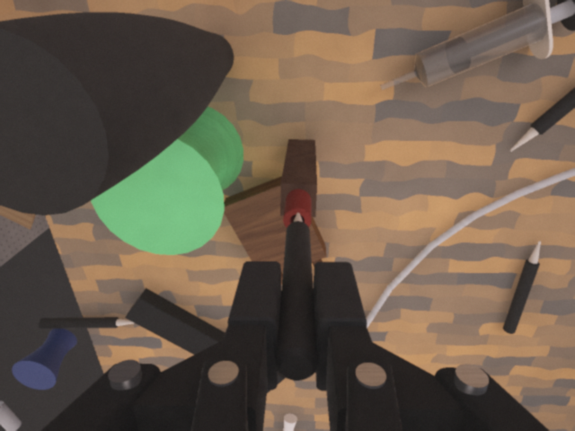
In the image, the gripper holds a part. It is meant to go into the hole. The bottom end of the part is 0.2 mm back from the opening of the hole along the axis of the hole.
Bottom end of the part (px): (298, 213)
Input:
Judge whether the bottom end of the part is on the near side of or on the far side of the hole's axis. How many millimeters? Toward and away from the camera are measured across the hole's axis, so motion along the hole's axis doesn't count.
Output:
Near side, 3.3 mm
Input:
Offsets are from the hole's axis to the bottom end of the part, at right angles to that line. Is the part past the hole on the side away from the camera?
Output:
No
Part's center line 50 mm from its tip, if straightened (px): (293, 300)
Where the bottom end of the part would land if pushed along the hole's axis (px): (298, 213)
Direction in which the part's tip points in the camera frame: [0.02, -0.38, 0.93]
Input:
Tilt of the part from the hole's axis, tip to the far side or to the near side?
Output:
Far side
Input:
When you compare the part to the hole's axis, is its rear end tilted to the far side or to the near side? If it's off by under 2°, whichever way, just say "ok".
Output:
Near side
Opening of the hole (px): (297, 220)
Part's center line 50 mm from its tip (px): (297, 285)
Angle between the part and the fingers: 0°
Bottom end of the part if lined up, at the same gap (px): (297, 221)
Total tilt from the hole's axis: 6°
